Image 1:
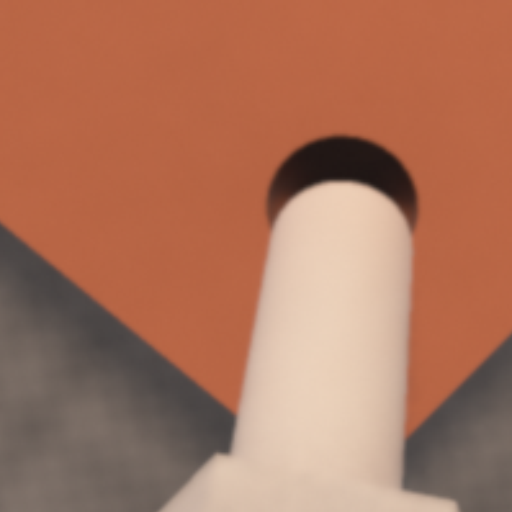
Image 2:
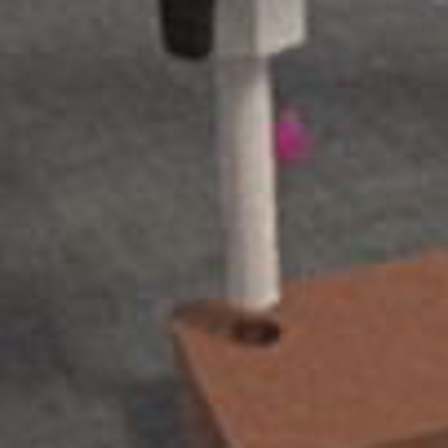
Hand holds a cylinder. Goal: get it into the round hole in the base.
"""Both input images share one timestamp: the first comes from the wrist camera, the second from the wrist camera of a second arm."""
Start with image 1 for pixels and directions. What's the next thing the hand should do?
It's lined up and straight, so guide it straight in.

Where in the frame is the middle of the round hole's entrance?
(342, 207)

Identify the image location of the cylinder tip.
(341, 248)

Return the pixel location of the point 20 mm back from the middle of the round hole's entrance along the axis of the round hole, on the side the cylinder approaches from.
(328, 334)

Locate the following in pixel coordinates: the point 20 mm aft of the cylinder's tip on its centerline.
(325, 389)

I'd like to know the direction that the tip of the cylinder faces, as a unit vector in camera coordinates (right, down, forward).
[-0.02, -0.32, 0.95]

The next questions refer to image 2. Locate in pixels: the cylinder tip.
(254, 297)

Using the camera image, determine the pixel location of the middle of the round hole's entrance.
(256, 333)

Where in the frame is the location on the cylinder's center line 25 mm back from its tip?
(246, 168)

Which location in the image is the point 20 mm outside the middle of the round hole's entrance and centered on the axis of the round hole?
(249, 235)

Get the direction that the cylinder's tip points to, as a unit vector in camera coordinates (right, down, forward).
[-0.04, 0.87, 0.49]

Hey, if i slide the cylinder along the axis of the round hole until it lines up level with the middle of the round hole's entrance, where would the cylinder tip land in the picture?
(257, 334)

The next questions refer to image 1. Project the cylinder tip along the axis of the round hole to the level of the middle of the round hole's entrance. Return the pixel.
(346, 203)
